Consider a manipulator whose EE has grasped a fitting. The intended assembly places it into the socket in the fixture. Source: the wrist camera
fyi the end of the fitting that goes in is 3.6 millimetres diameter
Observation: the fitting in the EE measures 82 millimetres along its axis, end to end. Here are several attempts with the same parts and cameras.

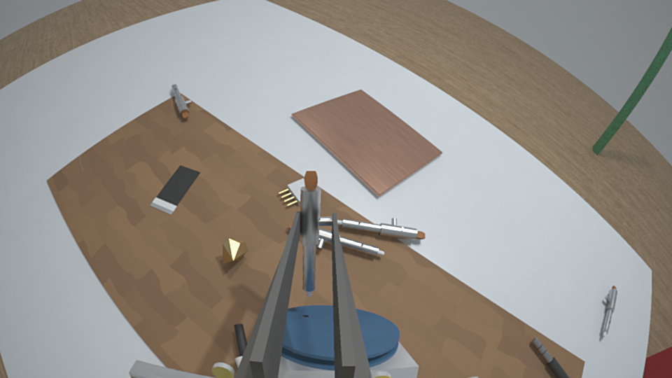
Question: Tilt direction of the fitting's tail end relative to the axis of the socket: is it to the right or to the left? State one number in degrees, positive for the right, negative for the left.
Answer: -3

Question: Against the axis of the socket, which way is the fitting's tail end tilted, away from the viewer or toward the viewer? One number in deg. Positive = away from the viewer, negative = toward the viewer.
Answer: -20

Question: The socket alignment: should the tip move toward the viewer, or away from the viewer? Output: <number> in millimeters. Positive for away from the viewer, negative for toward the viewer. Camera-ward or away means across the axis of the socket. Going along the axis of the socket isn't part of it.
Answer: 0

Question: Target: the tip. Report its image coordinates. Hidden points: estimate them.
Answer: (308, 295)

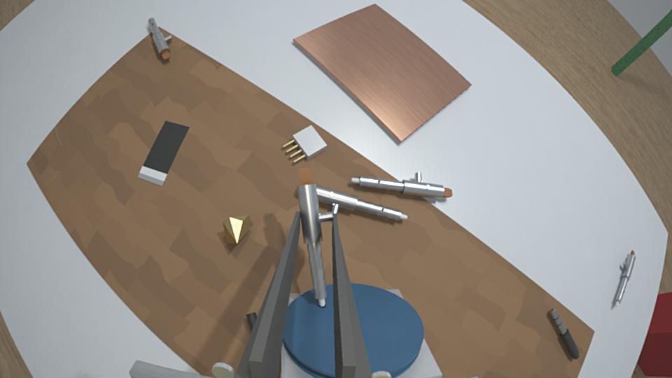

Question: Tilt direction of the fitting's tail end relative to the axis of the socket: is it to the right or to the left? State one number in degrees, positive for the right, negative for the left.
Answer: -10

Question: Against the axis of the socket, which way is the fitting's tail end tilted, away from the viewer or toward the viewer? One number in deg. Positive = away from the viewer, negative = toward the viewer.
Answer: 18

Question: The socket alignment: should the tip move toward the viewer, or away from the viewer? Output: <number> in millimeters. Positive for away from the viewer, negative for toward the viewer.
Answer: 2

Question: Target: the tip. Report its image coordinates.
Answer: (322, 305)

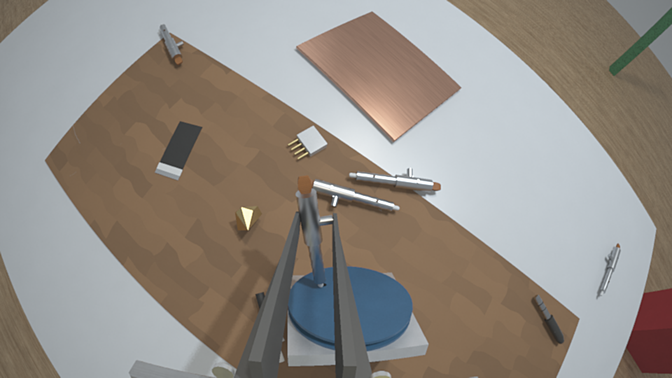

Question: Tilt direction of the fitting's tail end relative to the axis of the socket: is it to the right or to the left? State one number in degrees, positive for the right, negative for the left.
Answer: -8

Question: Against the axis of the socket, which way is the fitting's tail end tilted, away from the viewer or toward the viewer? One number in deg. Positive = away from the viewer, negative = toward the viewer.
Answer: -11

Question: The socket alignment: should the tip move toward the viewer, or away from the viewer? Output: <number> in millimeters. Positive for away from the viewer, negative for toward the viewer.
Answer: 3

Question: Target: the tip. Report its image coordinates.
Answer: (320, 286)
